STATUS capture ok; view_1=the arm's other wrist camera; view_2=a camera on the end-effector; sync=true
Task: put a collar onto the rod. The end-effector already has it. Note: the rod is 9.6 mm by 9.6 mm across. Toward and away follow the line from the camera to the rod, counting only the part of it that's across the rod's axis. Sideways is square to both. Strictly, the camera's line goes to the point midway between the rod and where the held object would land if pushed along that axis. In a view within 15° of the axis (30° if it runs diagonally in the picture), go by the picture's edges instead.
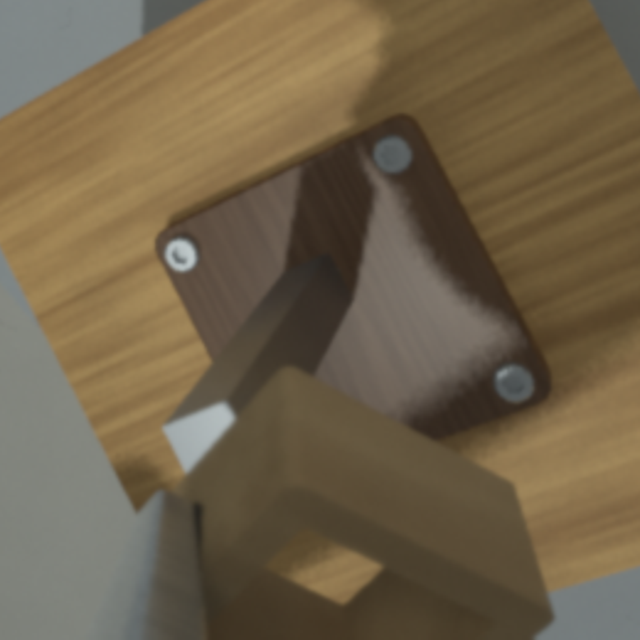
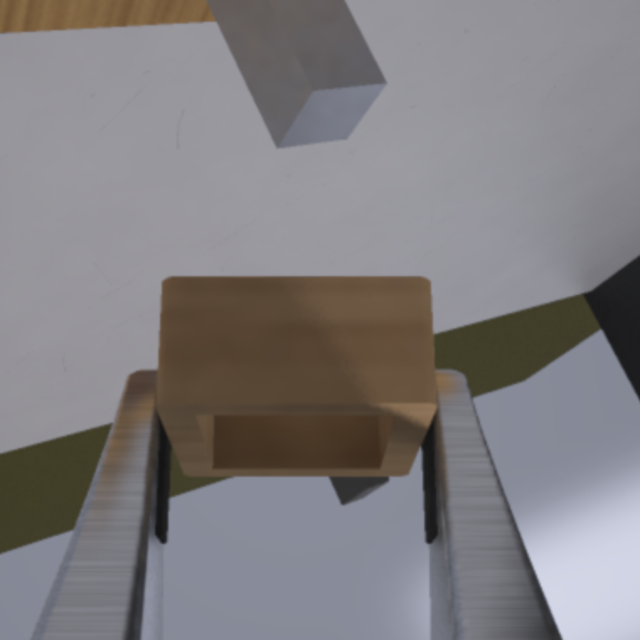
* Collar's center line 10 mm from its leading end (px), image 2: (296, 410)
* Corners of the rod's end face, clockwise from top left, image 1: (161, 426), (226, 401), (263, 472), (197, 496)
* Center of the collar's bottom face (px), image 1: (320, 510)
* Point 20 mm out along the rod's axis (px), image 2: (410, 276)
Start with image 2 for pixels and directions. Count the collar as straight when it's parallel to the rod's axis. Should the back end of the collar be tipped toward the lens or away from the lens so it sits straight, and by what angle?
Away from the lens, 10.6°
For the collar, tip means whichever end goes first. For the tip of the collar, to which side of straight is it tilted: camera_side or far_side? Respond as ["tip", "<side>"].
["tip", "far_side"]
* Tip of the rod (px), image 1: (211, 449)
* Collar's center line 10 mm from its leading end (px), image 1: (328, 600)
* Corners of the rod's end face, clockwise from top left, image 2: (313, 90), (387, 83), (347, 139), (276, 148)
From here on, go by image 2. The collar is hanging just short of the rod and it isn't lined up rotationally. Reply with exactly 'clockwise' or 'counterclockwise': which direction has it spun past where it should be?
counterclockwise
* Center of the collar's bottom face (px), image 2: (296, 329)
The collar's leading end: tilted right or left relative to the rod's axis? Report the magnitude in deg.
22.0 degrees right
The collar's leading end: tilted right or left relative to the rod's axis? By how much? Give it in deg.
22.0 degrees right
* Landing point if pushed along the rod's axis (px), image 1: (350, 433)
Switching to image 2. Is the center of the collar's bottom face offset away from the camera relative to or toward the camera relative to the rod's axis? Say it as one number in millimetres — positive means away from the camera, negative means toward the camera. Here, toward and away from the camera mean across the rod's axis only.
11
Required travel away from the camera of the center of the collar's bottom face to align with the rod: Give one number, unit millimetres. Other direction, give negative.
-11
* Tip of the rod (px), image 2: (331, 116)
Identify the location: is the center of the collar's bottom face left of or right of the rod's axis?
Left
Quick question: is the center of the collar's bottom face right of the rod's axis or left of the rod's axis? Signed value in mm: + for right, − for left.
-14
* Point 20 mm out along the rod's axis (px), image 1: (150, 542)
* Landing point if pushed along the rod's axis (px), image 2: (241, 211)
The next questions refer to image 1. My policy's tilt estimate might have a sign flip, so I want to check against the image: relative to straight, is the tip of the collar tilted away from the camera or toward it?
The tip is tilted toward the camera.
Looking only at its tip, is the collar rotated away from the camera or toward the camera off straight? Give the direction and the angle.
Toward the camera, 10.1°
